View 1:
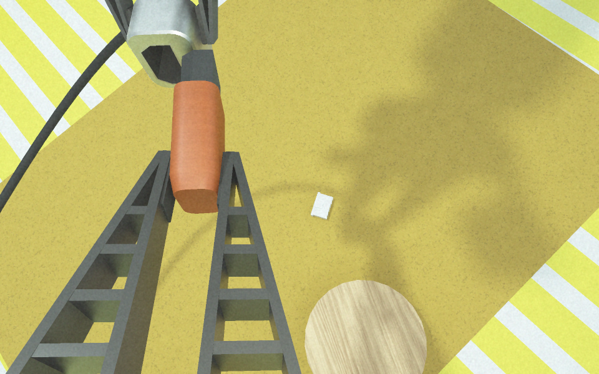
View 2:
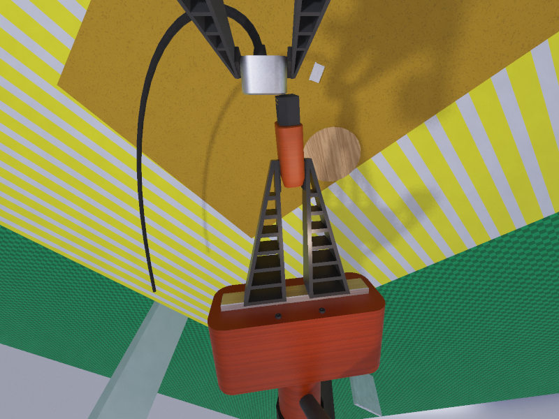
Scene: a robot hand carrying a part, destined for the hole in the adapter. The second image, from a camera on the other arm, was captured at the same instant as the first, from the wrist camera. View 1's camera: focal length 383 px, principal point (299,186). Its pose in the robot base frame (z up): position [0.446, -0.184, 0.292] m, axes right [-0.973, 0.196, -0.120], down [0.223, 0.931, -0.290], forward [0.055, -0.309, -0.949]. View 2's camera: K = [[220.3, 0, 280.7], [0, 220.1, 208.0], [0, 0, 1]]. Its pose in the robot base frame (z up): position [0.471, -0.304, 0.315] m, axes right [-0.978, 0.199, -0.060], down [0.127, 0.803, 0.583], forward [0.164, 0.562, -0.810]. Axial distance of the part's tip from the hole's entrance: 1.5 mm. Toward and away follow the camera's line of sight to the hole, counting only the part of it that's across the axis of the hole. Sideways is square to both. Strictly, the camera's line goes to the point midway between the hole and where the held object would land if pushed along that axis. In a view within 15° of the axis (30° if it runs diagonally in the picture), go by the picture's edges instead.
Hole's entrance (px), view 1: (165,65)
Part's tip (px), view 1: (201,69)
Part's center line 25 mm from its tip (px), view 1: (200,123)
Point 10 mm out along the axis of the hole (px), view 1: (161,86)
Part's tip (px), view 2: (285,95)
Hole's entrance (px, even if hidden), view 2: (261,92)
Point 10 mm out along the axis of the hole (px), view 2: (262,110)
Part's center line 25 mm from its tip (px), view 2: (288,137)
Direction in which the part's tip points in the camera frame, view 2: [-0.09, -0.85, -0.51]
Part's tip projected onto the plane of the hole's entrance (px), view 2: (285,92)
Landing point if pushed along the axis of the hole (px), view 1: (201,66)

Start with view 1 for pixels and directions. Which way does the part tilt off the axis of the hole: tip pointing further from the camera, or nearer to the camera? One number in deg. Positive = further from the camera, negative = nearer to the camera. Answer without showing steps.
2.3

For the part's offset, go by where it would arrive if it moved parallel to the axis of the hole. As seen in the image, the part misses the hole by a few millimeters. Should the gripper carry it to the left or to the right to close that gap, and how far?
To the left, 13.8 mm

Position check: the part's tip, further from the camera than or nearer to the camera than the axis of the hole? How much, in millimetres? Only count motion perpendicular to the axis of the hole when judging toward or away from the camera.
Nearer, 5.2 mm

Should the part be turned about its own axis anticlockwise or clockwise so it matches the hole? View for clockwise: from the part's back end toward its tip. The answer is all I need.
Anticlockwise

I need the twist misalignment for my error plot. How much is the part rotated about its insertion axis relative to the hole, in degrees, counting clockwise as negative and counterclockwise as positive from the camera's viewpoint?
-7.1°

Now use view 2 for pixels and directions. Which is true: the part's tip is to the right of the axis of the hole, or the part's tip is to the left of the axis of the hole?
Right

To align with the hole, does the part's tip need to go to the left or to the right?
Left
